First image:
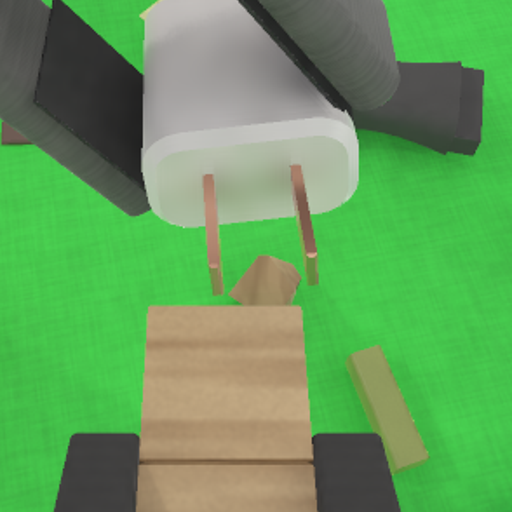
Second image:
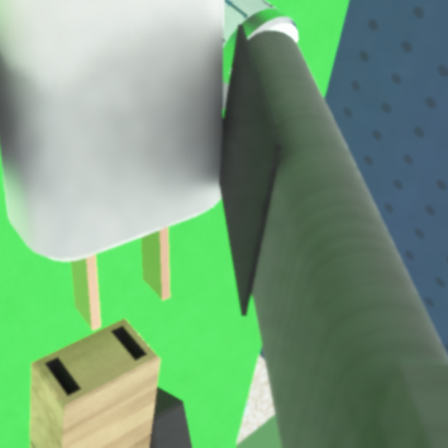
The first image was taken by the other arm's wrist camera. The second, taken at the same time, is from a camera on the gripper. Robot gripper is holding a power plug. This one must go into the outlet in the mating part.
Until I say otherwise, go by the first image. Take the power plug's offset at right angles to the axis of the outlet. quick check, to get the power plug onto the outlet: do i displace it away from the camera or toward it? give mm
toward the camera, 1.5 mm

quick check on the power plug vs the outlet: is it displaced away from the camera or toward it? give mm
away from the camera, 1.5 mm

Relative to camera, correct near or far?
Near

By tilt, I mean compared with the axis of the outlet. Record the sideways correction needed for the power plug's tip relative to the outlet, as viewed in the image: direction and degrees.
Left, 3°

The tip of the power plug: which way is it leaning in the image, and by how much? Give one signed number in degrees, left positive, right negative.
-3°

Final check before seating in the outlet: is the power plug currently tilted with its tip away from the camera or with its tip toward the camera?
It is tilted with its tip 7° toward the camera.

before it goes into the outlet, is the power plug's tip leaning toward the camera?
yes

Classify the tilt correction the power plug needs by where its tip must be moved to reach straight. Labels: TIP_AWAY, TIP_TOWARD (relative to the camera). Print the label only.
TIP_AWAY

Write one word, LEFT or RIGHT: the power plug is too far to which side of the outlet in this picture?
RIGHT

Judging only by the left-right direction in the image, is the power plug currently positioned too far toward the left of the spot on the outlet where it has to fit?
No

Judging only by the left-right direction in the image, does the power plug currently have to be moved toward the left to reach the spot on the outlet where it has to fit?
Yes
